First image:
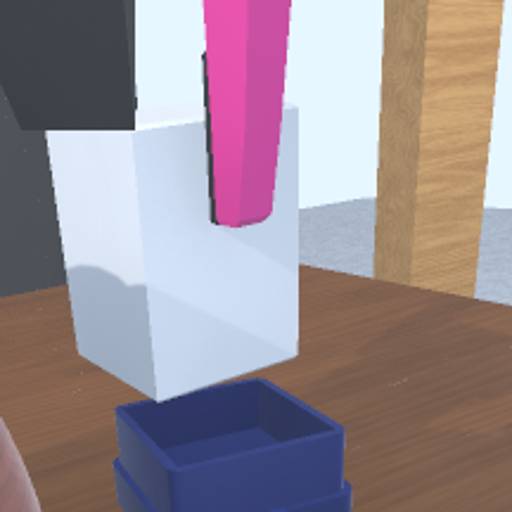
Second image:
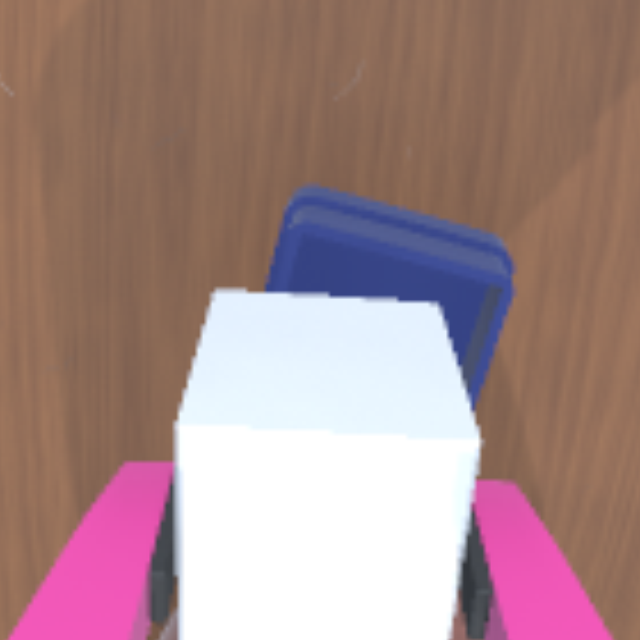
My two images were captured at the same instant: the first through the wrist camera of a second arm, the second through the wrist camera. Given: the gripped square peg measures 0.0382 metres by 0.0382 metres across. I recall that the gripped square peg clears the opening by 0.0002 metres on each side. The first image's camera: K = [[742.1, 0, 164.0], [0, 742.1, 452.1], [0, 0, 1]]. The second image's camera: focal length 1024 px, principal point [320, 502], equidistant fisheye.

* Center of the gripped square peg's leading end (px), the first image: [184, 357]
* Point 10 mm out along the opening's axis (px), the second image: [376, 373]
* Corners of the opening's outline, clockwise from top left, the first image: [122, 408], [257, 379], [336, 429], [177, 467]

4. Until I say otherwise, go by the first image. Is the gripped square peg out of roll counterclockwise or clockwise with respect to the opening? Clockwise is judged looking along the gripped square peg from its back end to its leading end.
Counterclockwise

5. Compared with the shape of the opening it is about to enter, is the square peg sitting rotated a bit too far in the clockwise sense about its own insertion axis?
No
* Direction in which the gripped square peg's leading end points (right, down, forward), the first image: [0.08, 0.88, 0.47]
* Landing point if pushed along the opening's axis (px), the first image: [187, 410]

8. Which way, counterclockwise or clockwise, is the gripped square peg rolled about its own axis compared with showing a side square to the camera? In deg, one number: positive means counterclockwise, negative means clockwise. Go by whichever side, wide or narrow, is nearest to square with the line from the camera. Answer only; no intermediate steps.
31.5
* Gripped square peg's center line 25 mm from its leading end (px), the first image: [176, 253]
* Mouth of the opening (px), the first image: [222, 418]
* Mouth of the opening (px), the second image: [375, 354]

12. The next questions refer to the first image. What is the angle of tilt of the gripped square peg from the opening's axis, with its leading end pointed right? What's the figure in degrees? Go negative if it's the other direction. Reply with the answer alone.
0.2
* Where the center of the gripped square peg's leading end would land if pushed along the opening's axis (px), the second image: [322, 368]
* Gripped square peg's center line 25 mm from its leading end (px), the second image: [319, 461]

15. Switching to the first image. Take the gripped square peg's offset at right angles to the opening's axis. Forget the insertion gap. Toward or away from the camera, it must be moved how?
Toward the camera

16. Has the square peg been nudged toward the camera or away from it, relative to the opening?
Away from it

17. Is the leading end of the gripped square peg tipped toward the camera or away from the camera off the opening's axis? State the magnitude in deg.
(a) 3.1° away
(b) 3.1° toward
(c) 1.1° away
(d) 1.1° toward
a
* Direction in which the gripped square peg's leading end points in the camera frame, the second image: [0.00, -0.51, 0.86]
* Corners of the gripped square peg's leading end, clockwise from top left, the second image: [220, 293], [432, 306], [410, 490], [215, 479]
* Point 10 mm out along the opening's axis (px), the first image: [220, 378]
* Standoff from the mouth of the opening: 13.8 mm
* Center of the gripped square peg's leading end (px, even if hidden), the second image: [319, 395]
